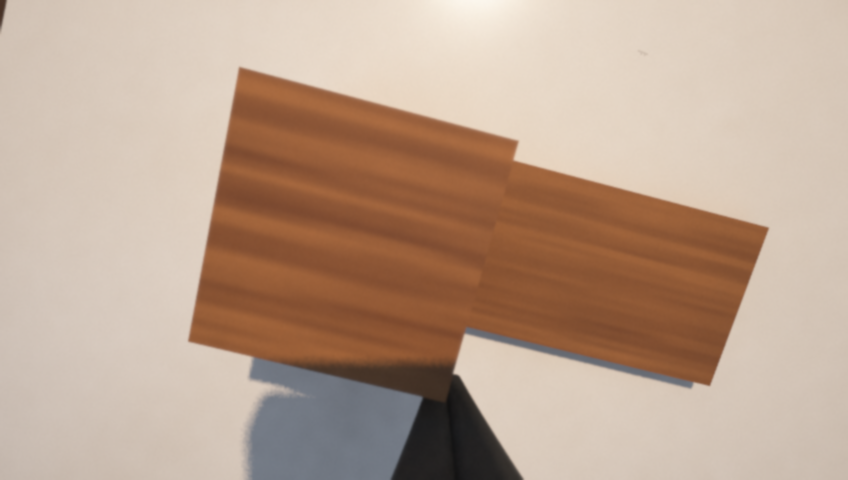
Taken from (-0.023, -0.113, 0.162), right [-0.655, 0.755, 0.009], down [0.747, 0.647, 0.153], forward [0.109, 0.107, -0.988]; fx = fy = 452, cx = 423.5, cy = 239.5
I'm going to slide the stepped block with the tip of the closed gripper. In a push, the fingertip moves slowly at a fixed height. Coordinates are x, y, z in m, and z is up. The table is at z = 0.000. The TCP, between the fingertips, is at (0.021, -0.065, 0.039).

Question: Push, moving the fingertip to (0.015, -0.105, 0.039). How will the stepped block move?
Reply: It slides, and turns clockwise by about 15° (seen from above).

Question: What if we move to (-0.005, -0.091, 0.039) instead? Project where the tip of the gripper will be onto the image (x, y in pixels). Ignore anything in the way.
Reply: (438, 271)
